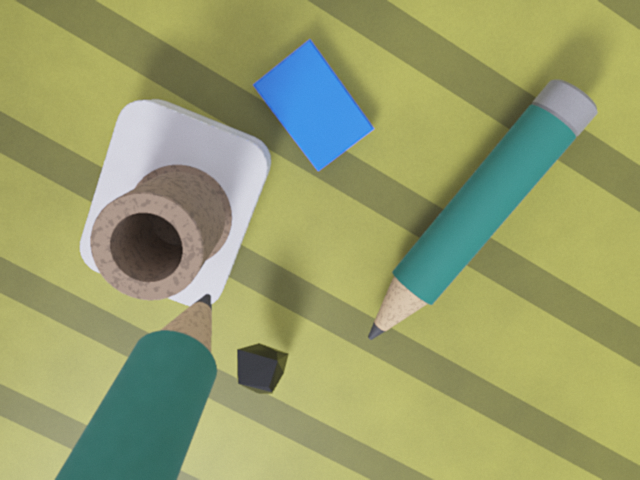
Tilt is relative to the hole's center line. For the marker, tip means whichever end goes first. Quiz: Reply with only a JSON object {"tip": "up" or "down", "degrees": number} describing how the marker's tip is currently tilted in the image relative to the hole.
{"tip": "up", "degrees": 15}
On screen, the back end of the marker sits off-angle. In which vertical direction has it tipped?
Down
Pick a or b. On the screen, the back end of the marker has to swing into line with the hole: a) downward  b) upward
b
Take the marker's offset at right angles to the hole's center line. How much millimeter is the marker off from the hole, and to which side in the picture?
16.2 mm to the right
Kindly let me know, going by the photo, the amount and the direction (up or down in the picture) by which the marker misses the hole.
Down, 9.4 mm
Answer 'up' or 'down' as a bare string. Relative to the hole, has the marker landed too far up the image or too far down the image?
down
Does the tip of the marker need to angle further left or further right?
Further left
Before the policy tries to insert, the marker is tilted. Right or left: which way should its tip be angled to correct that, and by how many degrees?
Left, 7 degrees
